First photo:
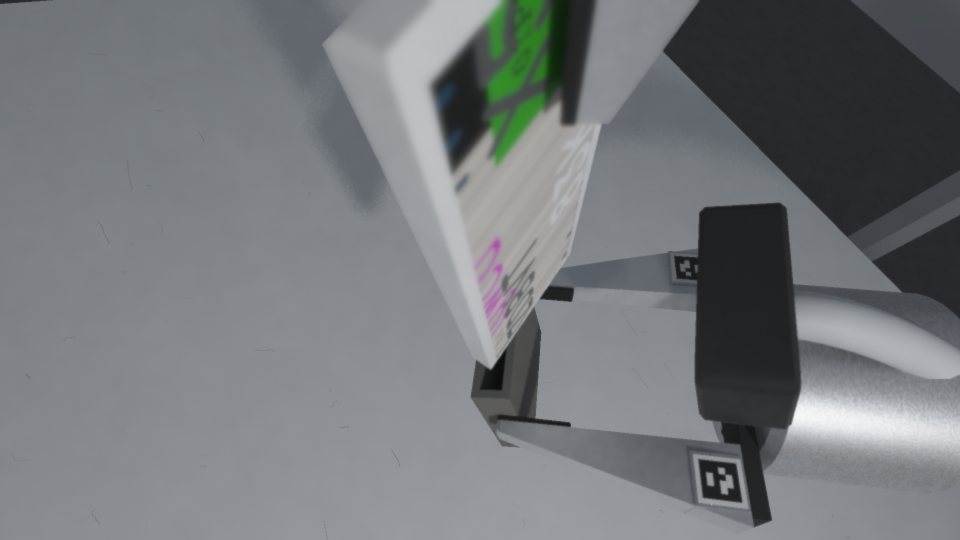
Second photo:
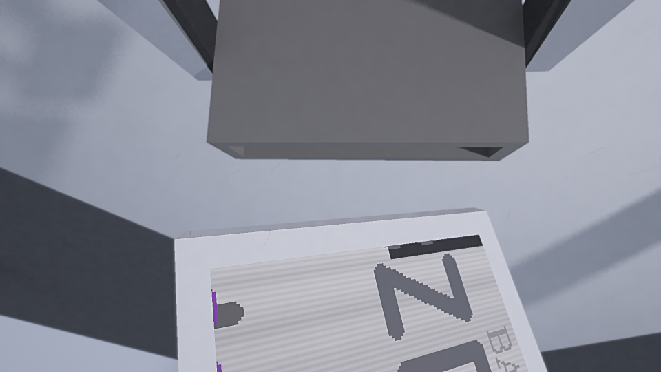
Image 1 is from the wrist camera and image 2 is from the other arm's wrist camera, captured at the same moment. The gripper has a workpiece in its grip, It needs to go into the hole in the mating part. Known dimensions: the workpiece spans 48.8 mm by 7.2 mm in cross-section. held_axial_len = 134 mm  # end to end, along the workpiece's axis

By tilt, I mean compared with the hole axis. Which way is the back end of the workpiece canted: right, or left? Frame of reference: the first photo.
It's canted right.
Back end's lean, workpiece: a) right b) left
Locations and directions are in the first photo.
a
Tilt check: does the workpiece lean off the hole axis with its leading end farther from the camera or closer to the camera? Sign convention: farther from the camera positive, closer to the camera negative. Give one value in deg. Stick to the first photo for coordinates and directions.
+18
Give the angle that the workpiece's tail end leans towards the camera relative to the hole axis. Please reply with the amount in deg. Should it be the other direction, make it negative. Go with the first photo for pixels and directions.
+18
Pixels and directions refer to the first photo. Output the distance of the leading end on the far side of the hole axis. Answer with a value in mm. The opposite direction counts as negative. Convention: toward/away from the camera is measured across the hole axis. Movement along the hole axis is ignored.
-4
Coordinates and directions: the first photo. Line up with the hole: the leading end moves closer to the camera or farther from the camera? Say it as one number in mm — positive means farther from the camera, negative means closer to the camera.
+4
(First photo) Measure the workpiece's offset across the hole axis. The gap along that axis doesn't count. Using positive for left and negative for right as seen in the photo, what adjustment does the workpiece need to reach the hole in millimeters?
+11 mm
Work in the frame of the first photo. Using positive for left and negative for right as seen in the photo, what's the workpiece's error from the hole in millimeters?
-11 mm
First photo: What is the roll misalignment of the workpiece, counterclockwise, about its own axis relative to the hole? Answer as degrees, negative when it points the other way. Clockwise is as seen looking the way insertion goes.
-30
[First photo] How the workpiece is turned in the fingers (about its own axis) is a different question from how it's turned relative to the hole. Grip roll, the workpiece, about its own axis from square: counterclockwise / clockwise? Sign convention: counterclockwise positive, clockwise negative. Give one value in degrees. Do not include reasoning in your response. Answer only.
-30
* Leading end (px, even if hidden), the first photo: (522,305)
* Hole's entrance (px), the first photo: (498,326)
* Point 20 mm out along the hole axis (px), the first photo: (486,297)
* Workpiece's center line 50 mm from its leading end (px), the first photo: (523,246)
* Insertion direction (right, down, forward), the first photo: [0.23, 0.59, 0.78]
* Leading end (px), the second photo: (350,222)
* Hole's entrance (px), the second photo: (359,152)
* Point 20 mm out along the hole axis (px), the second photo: (356,258)
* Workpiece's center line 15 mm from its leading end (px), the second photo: (373,326)
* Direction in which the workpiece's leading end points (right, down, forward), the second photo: [-0.19, -0.92, 0.35]
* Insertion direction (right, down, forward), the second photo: [0.04, -0.99, 0.15]
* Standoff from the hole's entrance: 14 mm
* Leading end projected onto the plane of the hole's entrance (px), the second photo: (352,134)
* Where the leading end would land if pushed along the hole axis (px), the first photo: (529,325)
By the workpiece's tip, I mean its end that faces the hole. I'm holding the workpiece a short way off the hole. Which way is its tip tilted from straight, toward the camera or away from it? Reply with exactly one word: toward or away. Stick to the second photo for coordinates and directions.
away
